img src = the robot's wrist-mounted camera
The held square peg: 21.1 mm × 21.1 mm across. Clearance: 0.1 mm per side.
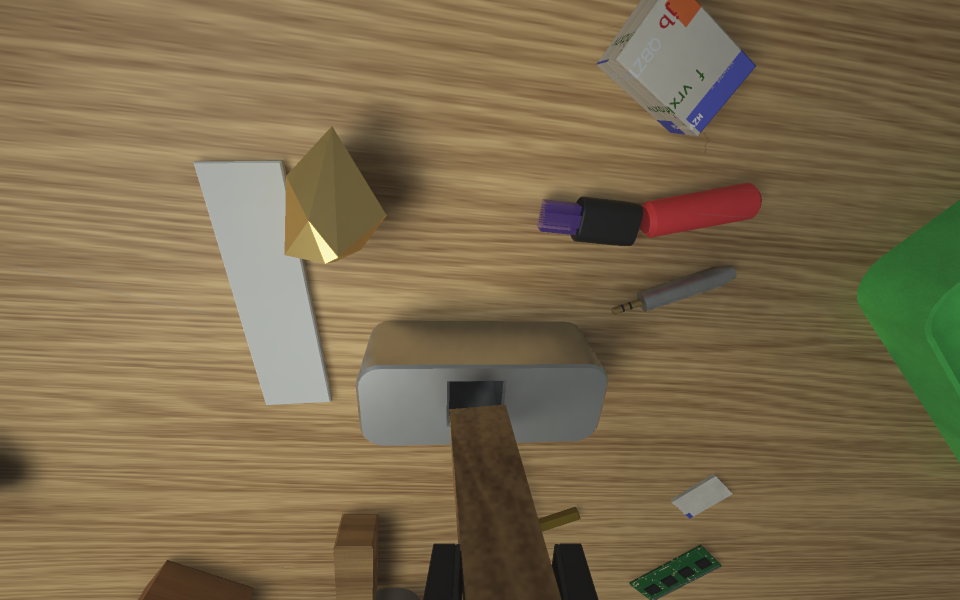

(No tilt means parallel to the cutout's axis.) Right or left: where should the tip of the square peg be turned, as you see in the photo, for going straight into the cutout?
right
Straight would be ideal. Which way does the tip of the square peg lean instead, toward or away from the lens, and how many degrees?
Away from the lens, 2°
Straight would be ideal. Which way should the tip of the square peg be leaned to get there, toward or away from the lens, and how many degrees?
Toward the lens, 2°
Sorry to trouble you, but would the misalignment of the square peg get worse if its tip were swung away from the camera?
Yes
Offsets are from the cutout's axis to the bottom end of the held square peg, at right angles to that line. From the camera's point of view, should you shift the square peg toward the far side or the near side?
The near side
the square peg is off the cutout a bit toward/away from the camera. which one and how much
away, 2 mm
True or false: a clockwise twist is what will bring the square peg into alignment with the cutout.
True
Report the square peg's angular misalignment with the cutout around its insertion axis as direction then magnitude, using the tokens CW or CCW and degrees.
CCW 3
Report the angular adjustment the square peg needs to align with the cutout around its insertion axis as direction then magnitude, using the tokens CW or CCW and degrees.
CW 3
